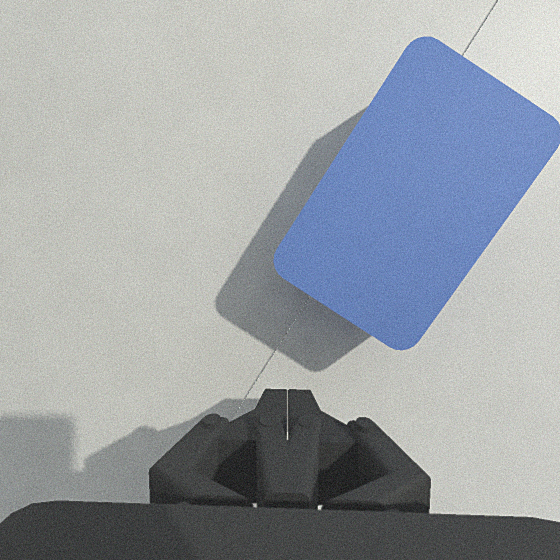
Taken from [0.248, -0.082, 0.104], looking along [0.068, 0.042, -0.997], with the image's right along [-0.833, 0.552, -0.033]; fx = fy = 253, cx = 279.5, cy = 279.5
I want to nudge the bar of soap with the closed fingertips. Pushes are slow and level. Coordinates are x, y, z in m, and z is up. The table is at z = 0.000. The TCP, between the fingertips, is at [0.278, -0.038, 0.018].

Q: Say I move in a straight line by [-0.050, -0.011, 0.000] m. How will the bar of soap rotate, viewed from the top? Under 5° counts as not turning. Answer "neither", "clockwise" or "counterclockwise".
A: counterclockwise

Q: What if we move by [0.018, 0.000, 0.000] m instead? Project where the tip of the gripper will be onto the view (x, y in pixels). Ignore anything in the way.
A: [247, 437]

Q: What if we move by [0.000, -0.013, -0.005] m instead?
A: [268, 376]

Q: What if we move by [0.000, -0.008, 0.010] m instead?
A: [272, 409]
